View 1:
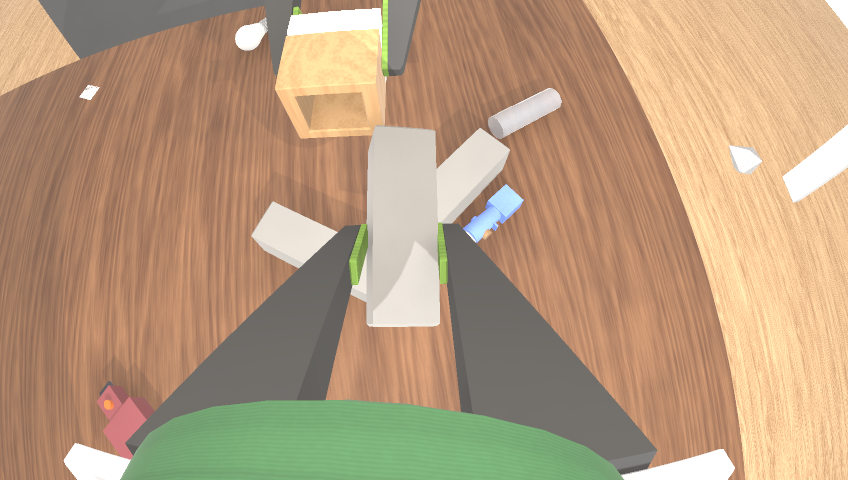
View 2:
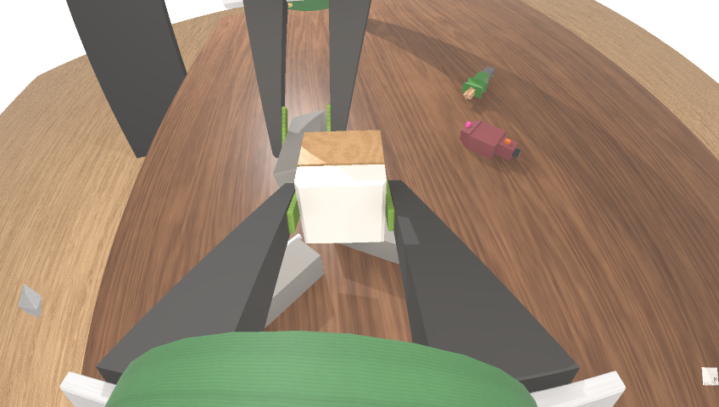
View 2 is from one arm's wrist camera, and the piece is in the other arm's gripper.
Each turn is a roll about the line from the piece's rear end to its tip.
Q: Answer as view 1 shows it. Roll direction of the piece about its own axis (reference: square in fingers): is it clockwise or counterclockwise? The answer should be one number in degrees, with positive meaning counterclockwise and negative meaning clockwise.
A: -13
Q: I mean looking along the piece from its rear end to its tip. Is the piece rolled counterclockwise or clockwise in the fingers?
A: Clockwise
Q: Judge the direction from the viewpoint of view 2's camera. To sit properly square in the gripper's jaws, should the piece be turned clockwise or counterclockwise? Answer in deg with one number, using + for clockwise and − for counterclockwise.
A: 13
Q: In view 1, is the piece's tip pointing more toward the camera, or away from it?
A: Away
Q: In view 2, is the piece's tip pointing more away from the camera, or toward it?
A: Toward
